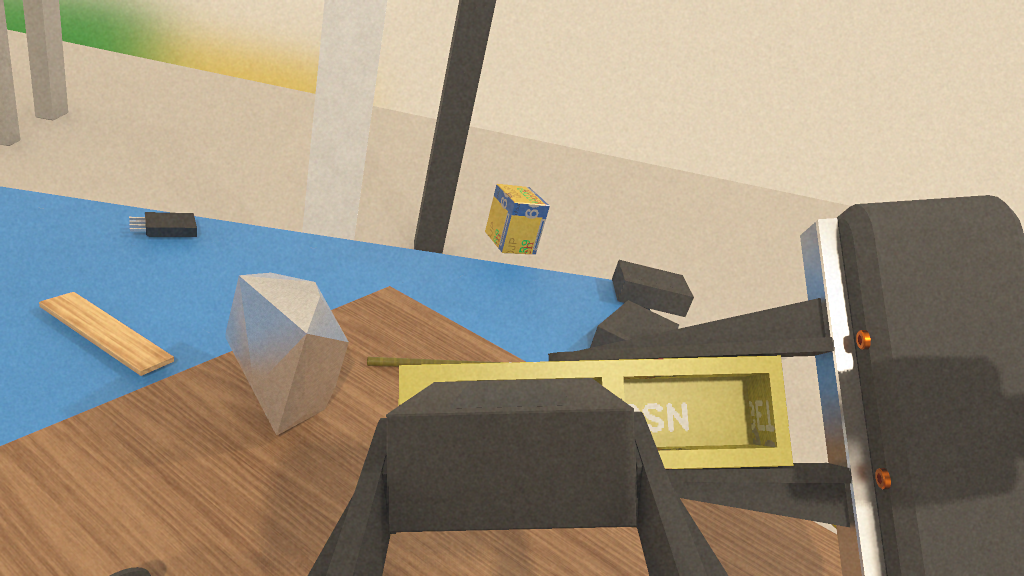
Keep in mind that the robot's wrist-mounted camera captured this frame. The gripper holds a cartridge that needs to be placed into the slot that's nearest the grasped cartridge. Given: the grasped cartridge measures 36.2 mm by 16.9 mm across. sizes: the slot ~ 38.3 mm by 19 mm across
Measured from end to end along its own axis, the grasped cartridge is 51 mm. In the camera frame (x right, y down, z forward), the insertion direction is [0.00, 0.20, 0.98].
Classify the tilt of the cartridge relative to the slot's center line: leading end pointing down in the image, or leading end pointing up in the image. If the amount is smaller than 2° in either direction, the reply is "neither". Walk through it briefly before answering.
Leading end at (513, 417)
50 mm back along its center line: (511, 468)
If it were straight, that would be at (515, 419)
The difference has a component of 49.0 px down in the image
At about 6.99 px/mm, that's 49.0 / 6.99 = 7.0 mm
Its rear end leans asin(7.0 / 50) = 8° that way, so its leading end points up in the image
Answer: Up
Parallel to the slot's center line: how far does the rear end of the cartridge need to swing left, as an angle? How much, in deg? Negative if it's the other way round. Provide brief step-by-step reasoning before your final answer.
Leading end at (513, 417)
50 mm back along its center line: (511, 468)
If it were straight, that would be at (515, 419)
The difference has a component of 3.9 px left
At about 6.78 px/mm, that's 3.9 / 6.78 = 0.6 mm
Its rear end leans asin(0.6 / 50) = 1° that way, so its leading end points right
Answer: -1
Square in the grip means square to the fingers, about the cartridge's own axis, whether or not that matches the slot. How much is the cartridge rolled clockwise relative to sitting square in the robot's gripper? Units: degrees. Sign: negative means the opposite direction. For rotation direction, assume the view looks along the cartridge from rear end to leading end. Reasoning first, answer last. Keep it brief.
Across its leading end, its midline runs from (434, 419) to (592, 415)
Square in the fingers, that would run from (434, 418) to (592, 415)
So it's rolled about 0°
Answer: 0
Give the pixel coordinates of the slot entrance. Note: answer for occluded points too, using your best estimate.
(529, 416)
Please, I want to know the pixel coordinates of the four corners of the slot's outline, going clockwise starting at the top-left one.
(455, 380), (602, 377), (606, 452), (456, 456)
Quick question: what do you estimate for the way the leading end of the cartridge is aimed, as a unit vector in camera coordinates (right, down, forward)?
[0.01, 0.06, 1.00]
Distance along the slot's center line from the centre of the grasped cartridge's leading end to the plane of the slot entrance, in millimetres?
Hard to tell when looking along the axis: probably 10 to 27 mm. A side view would settle it.
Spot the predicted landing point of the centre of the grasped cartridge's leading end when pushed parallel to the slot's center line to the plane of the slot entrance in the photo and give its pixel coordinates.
(513, 416)
